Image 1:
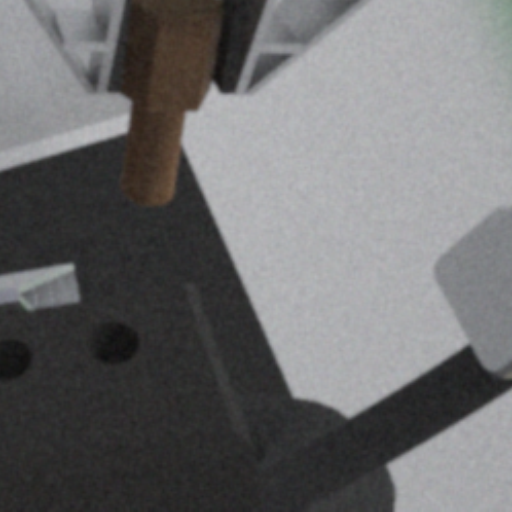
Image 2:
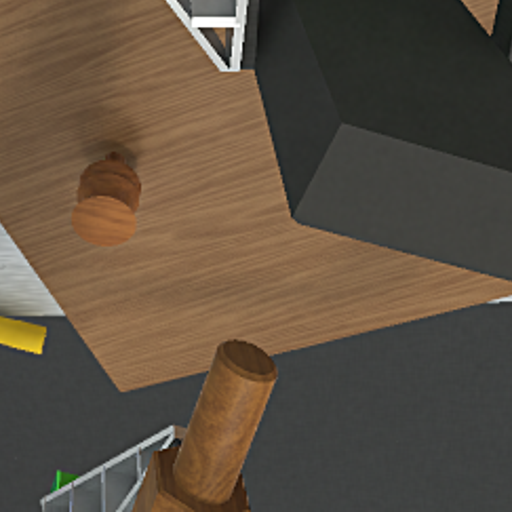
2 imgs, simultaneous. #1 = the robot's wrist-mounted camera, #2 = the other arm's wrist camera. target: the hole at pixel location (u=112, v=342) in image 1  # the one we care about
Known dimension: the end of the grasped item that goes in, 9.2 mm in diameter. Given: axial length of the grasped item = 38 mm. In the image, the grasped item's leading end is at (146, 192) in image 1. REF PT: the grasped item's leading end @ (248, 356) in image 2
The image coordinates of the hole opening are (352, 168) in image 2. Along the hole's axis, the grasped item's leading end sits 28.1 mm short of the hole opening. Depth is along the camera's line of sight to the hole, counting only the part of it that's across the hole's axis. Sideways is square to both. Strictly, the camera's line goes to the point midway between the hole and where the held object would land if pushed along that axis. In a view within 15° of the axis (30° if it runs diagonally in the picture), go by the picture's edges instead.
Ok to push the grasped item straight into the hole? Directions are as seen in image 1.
Not yet. Tilt the grasped item's rear end 15 degrees left, pivoting on its tip. Shift the grasped item 11.2 mm left and 6.8 mm towards the camera. Then slide it straight in.
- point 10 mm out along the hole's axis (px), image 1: (104, 303)
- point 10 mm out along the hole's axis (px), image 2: (323, 220)
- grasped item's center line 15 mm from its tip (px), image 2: (215, 444)
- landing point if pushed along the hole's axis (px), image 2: (329, 210)
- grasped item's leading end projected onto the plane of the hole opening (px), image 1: (166, 307)
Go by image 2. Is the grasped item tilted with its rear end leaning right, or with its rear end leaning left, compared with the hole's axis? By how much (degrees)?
7 degrees right
